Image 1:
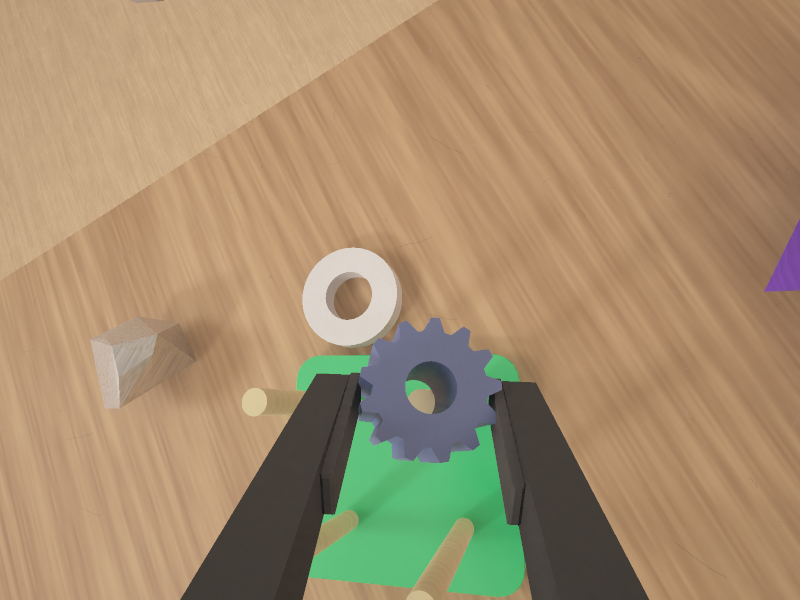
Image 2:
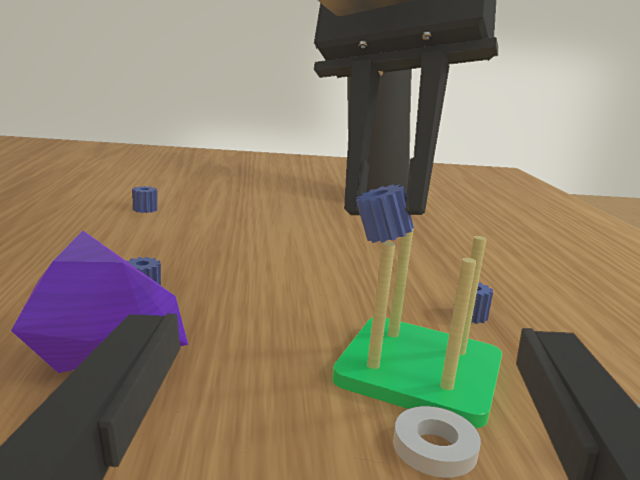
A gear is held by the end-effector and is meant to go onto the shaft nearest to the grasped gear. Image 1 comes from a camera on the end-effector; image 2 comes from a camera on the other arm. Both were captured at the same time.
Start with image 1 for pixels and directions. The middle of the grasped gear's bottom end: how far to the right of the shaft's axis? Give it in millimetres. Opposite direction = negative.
-0.4
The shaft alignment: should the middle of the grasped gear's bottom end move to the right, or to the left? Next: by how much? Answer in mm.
0.4 mm right
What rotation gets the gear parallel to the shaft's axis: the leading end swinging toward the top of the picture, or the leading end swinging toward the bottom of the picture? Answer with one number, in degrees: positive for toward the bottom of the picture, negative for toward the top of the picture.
-6
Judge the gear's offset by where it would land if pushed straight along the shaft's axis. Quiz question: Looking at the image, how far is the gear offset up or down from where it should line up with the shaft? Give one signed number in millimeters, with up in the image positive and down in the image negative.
+0.6 mm
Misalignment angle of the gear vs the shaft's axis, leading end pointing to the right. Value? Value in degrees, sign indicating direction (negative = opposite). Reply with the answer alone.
-20
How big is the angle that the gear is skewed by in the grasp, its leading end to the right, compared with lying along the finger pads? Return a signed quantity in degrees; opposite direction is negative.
-9
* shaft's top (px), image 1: [421, 404]
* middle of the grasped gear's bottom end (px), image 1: [414, 401]
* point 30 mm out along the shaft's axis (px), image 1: [383, 404]
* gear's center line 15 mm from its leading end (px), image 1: [425, 392]
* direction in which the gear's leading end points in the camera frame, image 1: [-0.11, 0.30, 0.95]
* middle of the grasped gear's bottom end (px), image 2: [390, 233]
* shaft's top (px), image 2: [388, 243]
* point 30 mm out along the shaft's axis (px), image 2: [395, 185]
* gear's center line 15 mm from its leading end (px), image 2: [382, 205]
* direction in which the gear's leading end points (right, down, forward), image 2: [0.28, 0.92, 0.27]
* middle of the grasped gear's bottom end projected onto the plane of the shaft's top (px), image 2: [388, 244]
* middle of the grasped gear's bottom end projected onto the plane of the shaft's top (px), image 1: [419, 401]
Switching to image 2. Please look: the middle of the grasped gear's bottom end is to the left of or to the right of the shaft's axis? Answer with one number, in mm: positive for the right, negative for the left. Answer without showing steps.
0.2
